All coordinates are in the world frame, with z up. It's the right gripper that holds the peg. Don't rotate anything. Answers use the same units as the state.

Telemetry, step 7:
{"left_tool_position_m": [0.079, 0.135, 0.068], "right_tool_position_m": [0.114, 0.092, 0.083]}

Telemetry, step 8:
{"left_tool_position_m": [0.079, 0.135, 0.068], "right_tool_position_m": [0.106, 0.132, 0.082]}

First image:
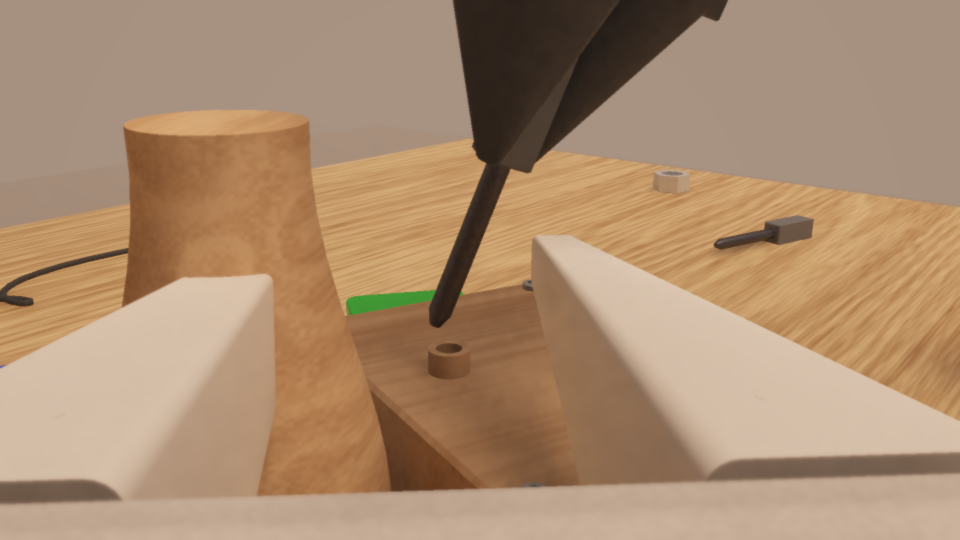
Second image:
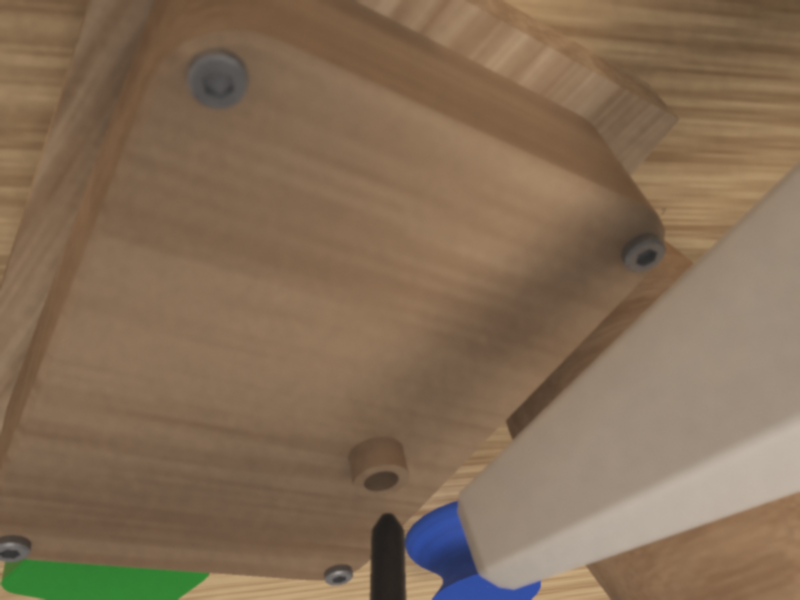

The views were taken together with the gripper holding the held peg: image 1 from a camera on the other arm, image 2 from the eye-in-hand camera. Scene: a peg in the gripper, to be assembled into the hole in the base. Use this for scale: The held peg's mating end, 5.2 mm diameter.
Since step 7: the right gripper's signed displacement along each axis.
[-0.008, 0.040, -0.001]
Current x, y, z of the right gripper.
[0.106, 0.132, 0.082]
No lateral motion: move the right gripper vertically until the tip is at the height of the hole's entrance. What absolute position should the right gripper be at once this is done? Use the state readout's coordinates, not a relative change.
[0.106, 0.132, 0.077]
